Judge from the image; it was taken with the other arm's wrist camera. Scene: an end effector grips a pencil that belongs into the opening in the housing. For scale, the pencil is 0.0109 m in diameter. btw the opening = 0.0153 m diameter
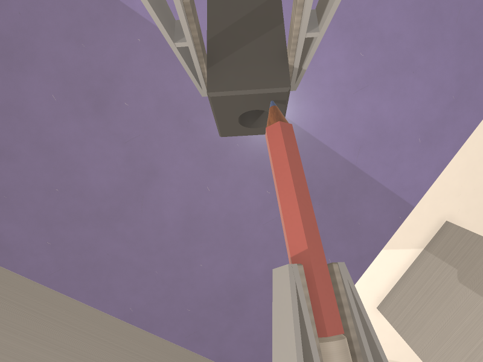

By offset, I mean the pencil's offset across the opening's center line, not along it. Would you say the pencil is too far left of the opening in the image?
No
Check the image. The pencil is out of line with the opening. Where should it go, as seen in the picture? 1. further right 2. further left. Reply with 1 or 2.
2
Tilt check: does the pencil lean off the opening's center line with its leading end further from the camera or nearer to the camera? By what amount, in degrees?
8° further
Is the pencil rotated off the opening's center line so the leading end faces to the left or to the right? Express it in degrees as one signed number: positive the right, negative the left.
-6
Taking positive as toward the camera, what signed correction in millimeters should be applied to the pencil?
-12.8 mm
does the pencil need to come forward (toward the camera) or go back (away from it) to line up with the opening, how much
back, 12.8 mm
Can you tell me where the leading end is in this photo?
(272, 101)
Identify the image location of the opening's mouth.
(255, 119)
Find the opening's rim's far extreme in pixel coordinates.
(256, 128)
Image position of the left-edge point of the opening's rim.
(238, 121)
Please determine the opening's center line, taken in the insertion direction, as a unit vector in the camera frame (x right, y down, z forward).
[-0.04, -0.95, 0.30]
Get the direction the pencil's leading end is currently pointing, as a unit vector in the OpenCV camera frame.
[-0.12, -0.89, 0.44]
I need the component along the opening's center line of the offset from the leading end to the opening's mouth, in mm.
0.2
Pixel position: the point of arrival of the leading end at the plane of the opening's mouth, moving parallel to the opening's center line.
(272, 101)
